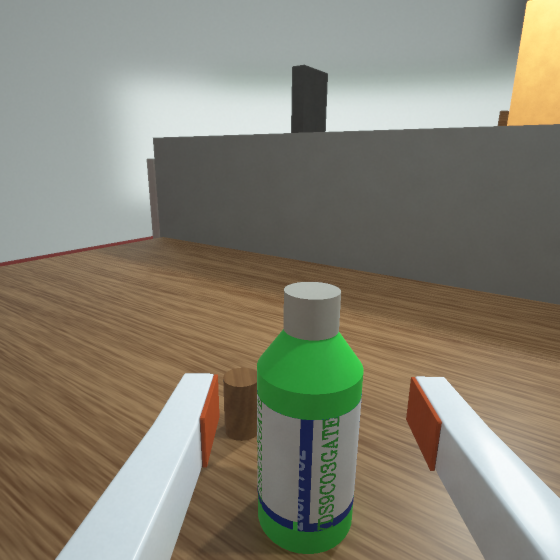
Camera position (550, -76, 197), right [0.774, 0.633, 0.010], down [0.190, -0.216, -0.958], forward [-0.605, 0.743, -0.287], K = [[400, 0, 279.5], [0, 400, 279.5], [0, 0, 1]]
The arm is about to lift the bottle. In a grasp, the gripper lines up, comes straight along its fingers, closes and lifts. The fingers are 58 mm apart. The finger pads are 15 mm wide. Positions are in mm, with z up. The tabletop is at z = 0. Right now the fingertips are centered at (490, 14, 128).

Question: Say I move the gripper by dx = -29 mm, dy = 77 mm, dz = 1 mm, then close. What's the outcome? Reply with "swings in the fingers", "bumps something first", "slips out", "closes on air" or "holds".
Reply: bumps something first

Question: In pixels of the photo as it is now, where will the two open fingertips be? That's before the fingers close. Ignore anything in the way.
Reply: (294, 306) and (412, 307)

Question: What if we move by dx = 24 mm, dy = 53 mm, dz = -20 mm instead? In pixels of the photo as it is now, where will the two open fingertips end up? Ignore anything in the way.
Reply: (366, 405) and (518, 407)

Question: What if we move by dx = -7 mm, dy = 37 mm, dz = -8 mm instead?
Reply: (276, 366) and (424, 368)

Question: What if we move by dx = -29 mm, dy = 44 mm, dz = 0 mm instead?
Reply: (248, 327) and (382, 328)
